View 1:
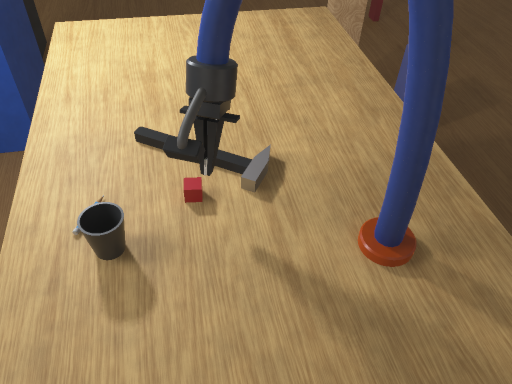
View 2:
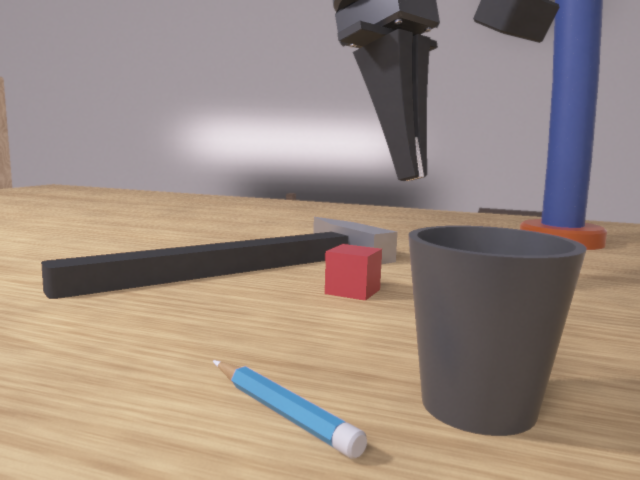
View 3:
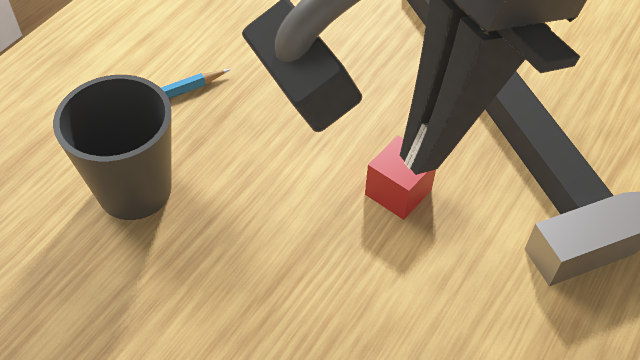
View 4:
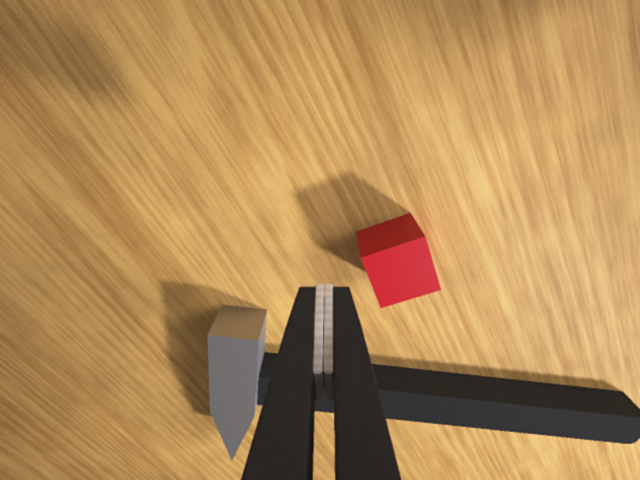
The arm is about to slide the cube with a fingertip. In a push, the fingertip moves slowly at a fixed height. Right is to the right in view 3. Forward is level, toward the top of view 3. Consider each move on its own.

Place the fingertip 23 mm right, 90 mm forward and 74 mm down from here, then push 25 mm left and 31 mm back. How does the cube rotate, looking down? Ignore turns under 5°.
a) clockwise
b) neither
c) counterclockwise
c

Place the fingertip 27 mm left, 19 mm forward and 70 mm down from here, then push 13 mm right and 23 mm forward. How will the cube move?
It slides, and turns clockwise by about 20° (seen from above).

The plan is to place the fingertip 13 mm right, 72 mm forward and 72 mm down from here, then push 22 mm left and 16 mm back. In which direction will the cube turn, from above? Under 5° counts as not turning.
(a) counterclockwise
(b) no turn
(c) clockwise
a

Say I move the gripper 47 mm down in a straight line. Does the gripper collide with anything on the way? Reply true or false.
false

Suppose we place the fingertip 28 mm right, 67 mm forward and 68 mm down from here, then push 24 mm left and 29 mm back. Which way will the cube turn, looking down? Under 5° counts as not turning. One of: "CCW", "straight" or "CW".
CW

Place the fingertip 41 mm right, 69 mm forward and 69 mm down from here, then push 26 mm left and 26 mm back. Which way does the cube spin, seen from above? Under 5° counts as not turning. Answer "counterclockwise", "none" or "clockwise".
clockwise

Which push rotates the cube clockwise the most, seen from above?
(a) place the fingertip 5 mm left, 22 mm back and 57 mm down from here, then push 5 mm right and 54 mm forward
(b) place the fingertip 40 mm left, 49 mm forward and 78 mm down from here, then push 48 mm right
(b)

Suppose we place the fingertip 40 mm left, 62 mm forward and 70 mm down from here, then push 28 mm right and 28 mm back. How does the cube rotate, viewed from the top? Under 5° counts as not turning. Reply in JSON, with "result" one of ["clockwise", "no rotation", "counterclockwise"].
{"result": "counterclockwise"}

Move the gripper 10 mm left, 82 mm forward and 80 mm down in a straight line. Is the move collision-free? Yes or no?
No

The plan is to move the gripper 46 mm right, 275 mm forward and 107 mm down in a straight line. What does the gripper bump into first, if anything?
The hammer

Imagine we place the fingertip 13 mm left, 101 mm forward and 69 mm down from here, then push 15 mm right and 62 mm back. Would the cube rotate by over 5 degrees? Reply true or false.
true
